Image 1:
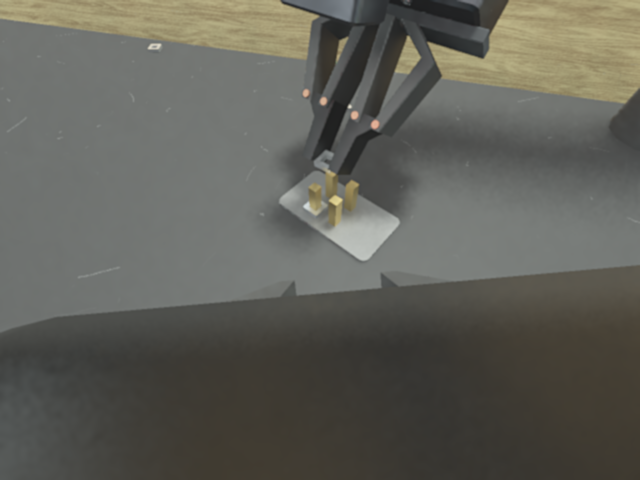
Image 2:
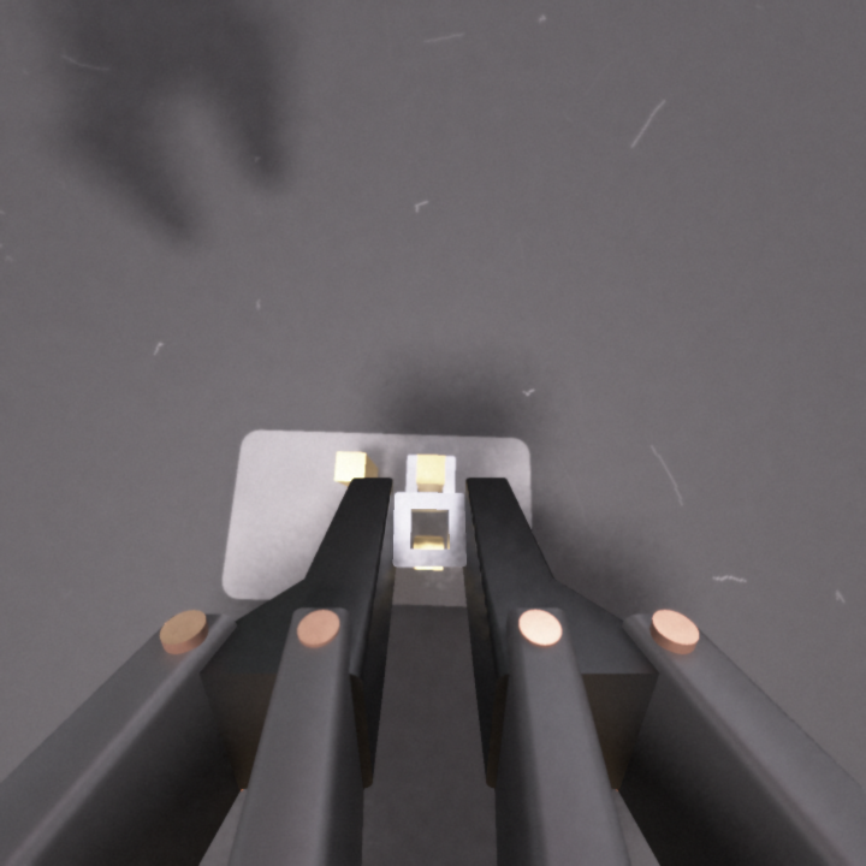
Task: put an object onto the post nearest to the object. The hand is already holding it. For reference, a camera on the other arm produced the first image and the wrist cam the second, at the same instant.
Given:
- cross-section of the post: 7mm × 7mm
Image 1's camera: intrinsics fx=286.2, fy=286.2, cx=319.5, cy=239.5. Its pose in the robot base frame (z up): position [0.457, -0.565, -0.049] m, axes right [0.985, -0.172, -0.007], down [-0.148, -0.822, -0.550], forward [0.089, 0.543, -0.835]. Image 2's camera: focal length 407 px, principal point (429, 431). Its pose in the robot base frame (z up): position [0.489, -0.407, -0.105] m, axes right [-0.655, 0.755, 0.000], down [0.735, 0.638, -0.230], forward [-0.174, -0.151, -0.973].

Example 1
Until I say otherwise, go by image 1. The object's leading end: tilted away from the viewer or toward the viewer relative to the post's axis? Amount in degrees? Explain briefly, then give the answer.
Leading end at (327, 163)
10 mm back along its center line: (326, 153)
If it were straight, that would be at (328, 152)
The difference has a component of 0.4 px toward the viewer
At about 0.96 px/mm, that's 0.4 / 0.96 = 0.4 mm
Its back end leans asin(0.4 / 10) = 2° that way, so its leading end points away from the viewer
=> 2° away
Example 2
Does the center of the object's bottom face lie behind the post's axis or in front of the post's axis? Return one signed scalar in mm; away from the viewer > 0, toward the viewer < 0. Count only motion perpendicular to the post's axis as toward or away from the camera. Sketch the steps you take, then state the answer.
Leading end at (327, 163), post at (332, 172)
Gap along the axis ≈ 12.4 mm
Pushed straight on, it lands at (327, 176)
Its miss has a component of 3.8 px toward the viewer
Scale that way ≈ 0.92 px/mm
Offset = 3.8 / 0.92 = 4.1 mm
=> -4.1
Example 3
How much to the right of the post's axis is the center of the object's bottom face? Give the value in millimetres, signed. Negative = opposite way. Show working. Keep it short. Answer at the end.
Leading end at (327, 163), post at (332, 172)
Gap along the axis ≈ 12.4 mm
Pushed straight on, it lands at (327, 176)
Its miss has a component of 4.2 px to the left
Scale that way ≈ 1.3 px/mm
Offset = 4.2 / 1.3 = 3.2 mm
=> -3.2
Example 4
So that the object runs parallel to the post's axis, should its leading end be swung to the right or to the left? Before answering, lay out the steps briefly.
Leading end at (327, 163)
10 mm back along its center line: (326, 153)
If it were straight, that would be at (328, 152)
The difference has a component of 1.6 px to the left
At about 1.43 px/mm, that's 1.6 / 1.43 = 1.1 mm
Its back end leans asin(1.1 / 10) = 6° that way, so its leading end points to the right
=> Left
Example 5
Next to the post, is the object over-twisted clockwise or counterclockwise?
counterclockwise
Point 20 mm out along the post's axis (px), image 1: (332, 151)
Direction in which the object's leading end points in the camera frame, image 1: [0.12, 0.52, 0.85]
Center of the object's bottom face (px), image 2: (428, 530)
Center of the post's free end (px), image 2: (428, 553)
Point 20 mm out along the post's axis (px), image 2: (428, 559)
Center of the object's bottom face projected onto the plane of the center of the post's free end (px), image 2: (428, 530)
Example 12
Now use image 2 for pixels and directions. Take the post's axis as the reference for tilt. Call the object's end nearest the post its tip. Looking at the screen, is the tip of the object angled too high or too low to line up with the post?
Too low
